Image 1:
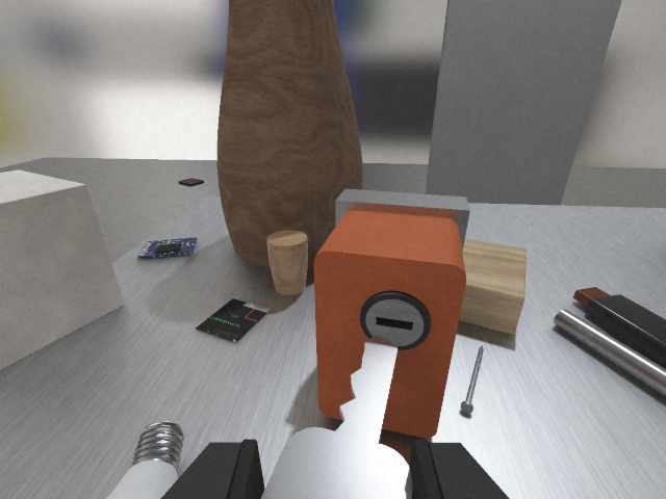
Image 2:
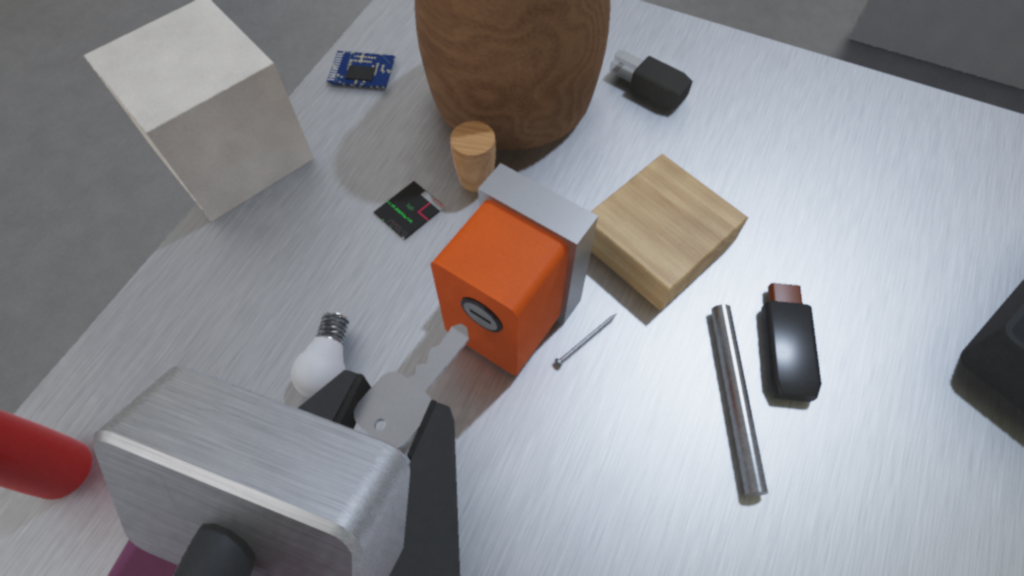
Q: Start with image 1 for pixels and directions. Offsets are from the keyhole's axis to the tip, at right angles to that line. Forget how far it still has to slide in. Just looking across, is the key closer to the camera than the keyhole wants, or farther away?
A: farther away

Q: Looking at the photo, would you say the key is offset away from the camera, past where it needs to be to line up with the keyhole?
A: Yes

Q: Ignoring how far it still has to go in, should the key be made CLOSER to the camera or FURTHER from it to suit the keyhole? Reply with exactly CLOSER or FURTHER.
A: CLOSER

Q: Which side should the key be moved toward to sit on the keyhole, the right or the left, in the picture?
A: right

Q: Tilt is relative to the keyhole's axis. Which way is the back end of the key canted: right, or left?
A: It's canted left.

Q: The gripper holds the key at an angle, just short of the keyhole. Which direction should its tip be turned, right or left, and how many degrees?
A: Left, 3 degrees

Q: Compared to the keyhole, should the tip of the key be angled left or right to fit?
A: Left.

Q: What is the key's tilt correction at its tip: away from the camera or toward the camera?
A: The tip needs 3° away from the camera.

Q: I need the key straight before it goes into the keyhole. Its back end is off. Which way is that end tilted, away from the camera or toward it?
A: Away from the camera.

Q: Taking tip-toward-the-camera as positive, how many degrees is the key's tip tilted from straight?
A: 3 degrees
